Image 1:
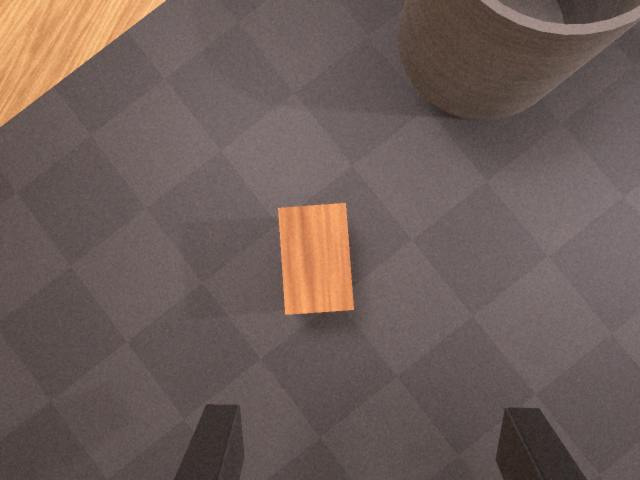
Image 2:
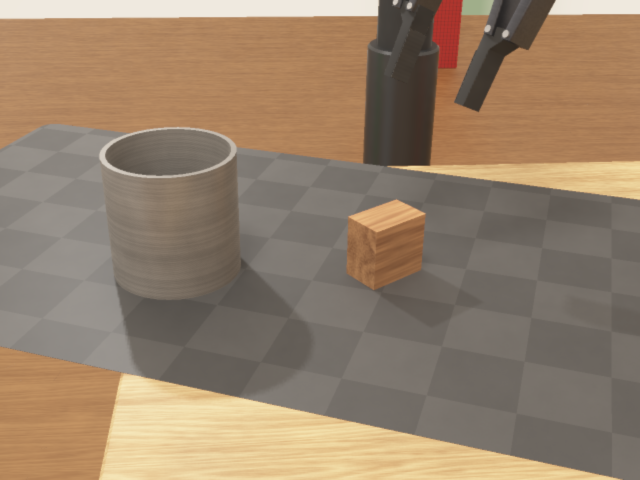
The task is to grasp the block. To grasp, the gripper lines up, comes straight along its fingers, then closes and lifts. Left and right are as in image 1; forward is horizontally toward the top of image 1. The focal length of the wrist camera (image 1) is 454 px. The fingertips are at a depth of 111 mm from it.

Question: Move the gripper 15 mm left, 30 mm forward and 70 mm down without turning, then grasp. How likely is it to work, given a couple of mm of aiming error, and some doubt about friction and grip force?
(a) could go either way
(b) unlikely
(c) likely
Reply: a
